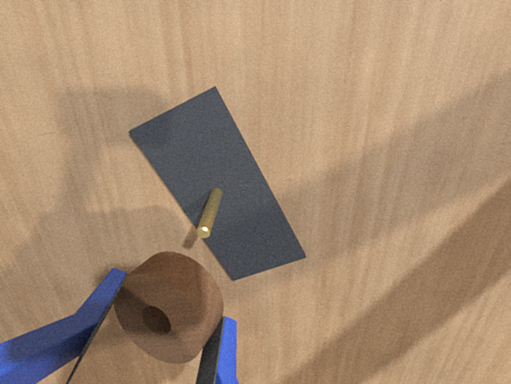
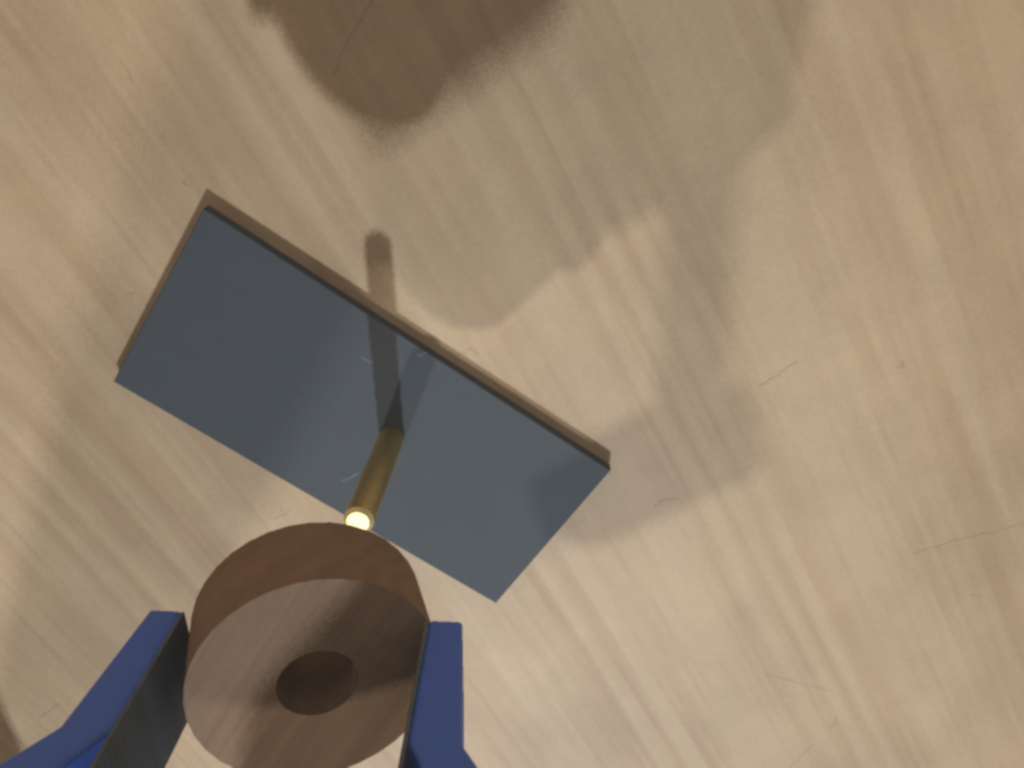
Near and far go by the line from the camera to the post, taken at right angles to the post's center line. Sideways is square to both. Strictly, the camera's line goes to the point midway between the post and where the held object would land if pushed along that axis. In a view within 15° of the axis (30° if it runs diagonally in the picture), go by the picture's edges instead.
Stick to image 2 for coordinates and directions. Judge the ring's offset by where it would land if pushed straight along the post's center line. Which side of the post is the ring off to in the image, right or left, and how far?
Left, 1.5 mm
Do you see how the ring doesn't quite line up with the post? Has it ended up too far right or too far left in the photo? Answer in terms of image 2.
It's ended up too far left.
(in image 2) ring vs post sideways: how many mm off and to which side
1.5 mm, left
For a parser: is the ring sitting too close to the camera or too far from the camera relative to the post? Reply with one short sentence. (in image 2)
It is too close to the camera.
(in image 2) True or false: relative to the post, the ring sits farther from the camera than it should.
False
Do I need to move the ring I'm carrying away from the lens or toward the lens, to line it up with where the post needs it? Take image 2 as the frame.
I need to move it away from the lens.
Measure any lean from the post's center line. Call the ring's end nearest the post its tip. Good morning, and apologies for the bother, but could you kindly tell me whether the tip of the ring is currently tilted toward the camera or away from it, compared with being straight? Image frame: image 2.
Away
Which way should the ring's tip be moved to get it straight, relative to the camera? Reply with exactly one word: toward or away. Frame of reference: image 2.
toward
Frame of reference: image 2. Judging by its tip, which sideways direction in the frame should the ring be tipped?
Right
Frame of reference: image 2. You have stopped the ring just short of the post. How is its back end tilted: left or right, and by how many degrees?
Right, 18°
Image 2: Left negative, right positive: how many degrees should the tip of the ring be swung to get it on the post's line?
18°
